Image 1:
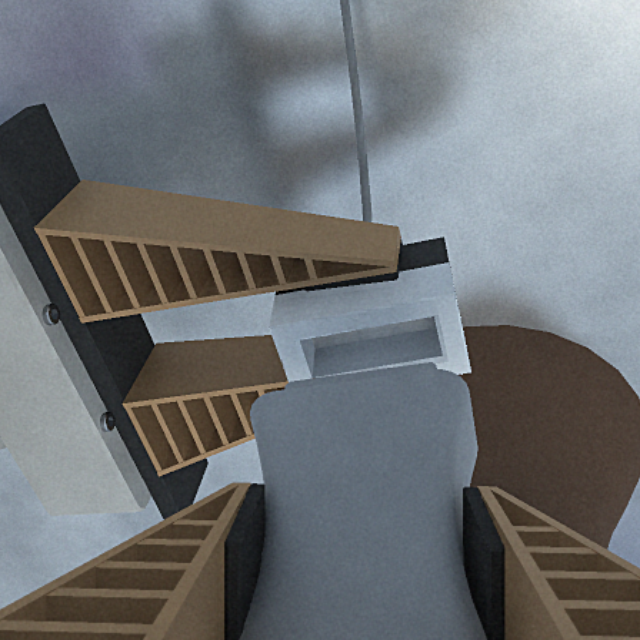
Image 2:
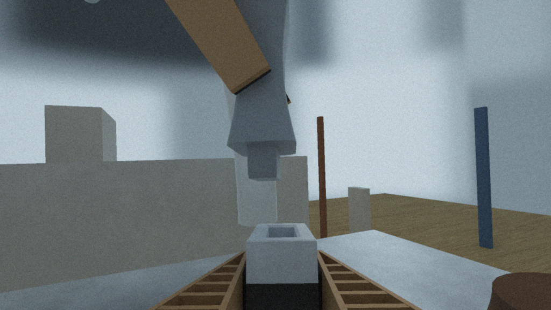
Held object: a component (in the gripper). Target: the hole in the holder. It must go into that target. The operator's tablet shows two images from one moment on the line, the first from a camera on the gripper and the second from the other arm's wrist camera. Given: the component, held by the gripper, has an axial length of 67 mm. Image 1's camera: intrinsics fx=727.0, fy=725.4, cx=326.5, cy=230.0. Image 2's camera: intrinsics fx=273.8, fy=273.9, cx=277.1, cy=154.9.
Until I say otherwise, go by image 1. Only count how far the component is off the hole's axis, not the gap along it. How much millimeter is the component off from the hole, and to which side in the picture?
1.4 mm to the left

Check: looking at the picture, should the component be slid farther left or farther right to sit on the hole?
Farther right

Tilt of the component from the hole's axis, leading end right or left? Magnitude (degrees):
0 degrees

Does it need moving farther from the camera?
Yes.

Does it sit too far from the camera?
No.

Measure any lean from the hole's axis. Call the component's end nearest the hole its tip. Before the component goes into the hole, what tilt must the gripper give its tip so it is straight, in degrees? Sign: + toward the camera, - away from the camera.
+2°

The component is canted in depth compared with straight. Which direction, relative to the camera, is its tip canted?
Away from the camera

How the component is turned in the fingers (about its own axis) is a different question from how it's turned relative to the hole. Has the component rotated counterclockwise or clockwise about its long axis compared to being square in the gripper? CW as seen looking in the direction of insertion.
Counterclockwise

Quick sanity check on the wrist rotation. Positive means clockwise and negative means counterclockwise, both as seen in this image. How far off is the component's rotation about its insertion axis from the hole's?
3°

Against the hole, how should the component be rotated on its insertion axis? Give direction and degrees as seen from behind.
Anticlockwise 3°
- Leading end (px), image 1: (364, 391)
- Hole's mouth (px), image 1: (371, 351)
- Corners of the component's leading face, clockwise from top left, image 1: (289, 381), (431, 361), (438, 400), (300, 418)
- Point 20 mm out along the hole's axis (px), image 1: (372, 416)
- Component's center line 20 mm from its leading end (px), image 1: (364, 470)
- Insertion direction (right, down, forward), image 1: [0.05, -0.48, 0.88]
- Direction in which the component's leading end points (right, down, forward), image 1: [0.04, -0.45, 0.89]
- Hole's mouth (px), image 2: (281, 230)
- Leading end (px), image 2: (266, 179)
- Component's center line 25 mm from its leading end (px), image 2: (264, 115)
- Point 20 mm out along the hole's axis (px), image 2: (280, 175)
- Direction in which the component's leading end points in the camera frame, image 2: [0.04, 0.99, -0.13]
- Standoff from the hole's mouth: 18.6 mm
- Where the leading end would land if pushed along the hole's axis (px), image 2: (267, 230)
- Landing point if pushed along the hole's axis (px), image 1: (364, 331)

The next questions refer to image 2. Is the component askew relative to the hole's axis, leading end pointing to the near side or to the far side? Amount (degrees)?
Near side, 1 degree
